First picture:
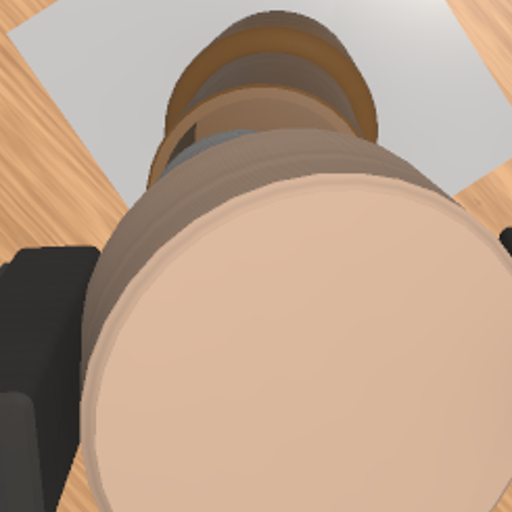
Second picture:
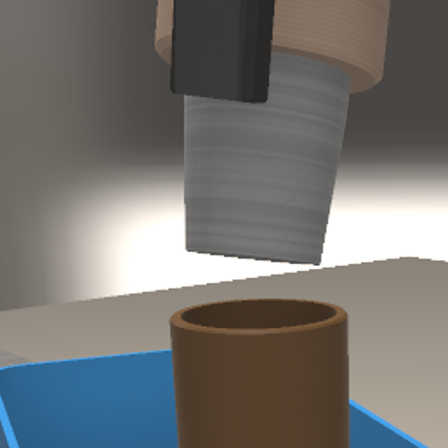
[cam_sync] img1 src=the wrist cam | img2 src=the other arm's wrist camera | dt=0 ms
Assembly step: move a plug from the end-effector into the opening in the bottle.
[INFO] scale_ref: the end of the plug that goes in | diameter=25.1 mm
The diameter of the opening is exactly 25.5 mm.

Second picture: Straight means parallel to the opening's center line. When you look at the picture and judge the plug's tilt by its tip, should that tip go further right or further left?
The tip should go further right.
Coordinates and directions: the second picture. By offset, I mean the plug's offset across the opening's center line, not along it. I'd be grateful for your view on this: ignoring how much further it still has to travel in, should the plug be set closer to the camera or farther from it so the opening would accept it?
farther
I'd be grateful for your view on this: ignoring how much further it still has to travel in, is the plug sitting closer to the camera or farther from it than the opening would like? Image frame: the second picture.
closer
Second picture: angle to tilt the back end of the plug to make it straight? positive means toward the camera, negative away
+9°
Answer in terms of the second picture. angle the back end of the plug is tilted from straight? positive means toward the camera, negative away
-9°
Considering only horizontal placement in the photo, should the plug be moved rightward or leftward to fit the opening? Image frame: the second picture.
It should be moved rightward.
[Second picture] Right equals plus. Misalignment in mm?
-0.6 mm
